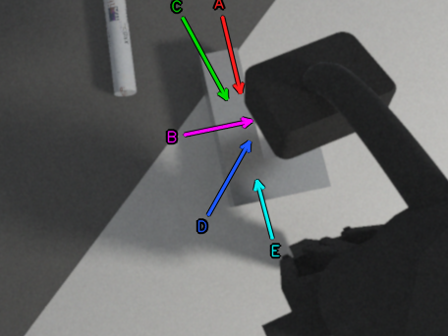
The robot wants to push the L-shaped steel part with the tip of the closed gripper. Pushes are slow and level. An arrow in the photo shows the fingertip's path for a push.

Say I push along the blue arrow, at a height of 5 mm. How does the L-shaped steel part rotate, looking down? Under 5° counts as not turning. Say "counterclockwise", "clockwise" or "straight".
counterclockwise
